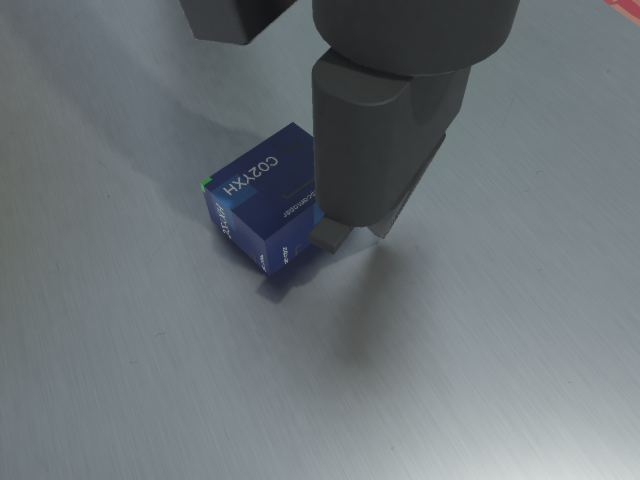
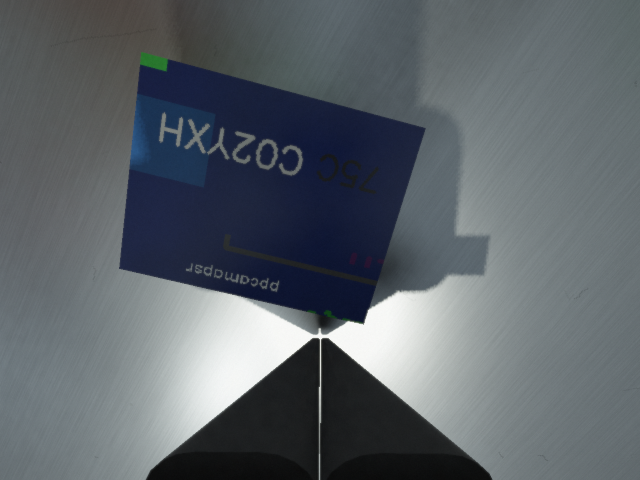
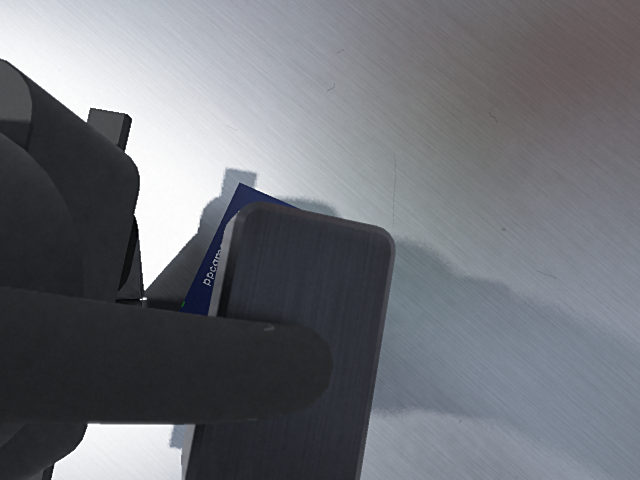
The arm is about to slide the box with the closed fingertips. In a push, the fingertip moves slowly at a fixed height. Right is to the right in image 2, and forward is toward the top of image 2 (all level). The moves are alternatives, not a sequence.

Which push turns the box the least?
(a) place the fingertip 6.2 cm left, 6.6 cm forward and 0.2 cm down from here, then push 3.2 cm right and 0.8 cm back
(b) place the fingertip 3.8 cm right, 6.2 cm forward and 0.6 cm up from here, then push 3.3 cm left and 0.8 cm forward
(a)

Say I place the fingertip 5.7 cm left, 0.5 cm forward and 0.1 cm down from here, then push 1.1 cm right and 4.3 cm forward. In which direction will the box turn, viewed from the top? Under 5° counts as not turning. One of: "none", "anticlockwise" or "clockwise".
clockwise

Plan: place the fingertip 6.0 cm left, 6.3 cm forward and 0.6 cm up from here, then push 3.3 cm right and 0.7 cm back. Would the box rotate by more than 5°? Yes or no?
No

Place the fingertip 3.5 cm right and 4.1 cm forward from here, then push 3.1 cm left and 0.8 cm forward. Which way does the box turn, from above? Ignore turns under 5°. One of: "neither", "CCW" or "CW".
neither

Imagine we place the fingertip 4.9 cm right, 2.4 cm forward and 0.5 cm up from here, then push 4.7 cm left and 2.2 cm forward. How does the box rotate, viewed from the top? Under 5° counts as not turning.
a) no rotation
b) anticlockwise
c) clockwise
a

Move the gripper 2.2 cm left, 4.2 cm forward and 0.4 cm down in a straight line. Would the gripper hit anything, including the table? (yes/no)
yes

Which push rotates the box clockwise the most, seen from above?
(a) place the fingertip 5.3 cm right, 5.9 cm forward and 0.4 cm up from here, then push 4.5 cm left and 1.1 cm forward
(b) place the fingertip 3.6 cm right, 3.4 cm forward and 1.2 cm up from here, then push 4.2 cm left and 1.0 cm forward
(b)

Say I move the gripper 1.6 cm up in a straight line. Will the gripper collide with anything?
No

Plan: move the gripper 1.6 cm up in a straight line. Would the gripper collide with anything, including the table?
No
